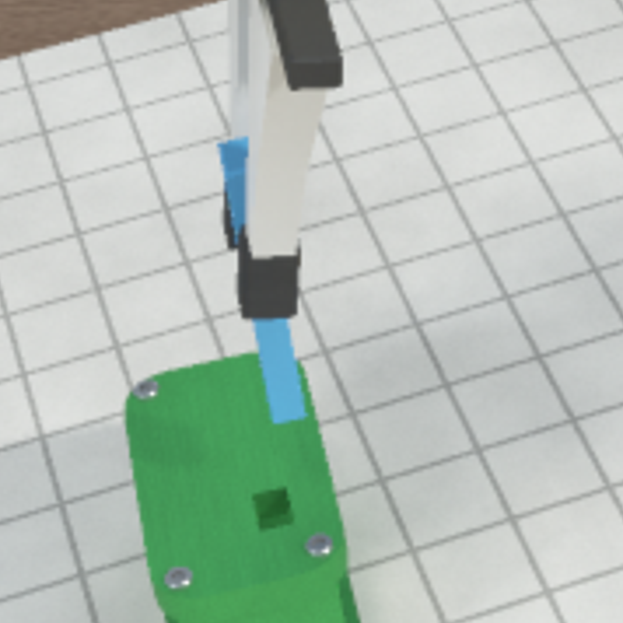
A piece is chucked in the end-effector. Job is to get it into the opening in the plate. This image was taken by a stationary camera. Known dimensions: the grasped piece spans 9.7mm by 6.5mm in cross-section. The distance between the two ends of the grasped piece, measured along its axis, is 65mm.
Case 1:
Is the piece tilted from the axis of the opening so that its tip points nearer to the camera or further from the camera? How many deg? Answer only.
2.7° further
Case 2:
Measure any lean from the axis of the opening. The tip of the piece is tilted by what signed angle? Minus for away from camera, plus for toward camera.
-2.7°
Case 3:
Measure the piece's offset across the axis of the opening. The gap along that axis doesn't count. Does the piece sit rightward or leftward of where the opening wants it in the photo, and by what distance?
Rightward, 6.4 mm
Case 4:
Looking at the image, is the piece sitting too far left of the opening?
No
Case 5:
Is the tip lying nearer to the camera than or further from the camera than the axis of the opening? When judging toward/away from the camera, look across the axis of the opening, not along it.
further
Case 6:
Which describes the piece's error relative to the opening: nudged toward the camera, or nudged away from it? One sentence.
It's nudged away from the camera.
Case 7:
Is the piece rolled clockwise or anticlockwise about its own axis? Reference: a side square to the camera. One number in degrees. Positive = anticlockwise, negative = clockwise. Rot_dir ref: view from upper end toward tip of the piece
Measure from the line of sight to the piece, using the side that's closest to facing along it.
0.8
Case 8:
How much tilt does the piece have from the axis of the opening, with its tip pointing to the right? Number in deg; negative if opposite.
0.0
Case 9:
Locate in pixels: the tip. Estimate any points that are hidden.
(286, 405)
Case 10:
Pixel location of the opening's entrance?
(273, 508)
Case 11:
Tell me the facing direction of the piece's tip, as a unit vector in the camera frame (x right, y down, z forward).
[0.08, 0.78, 0.63]
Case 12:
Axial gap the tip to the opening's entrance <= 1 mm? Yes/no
no
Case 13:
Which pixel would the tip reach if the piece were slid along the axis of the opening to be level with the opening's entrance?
(300, 481)
